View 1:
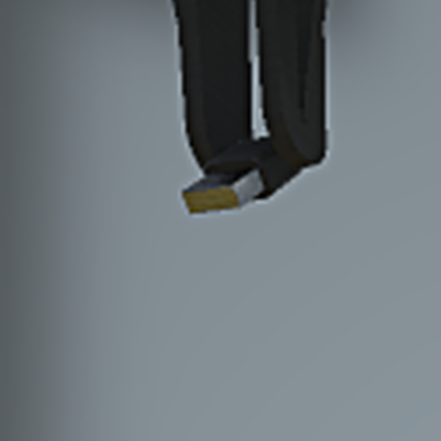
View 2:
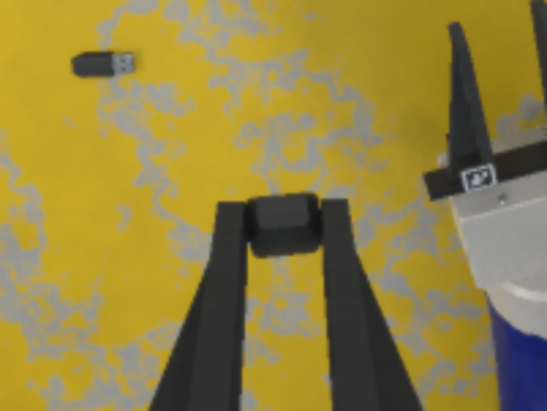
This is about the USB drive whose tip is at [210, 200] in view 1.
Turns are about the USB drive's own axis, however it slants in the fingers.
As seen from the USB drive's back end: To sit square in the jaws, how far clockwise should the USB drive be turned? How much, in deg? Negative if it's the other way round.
4

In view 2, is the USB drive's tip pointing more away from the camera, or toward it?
away
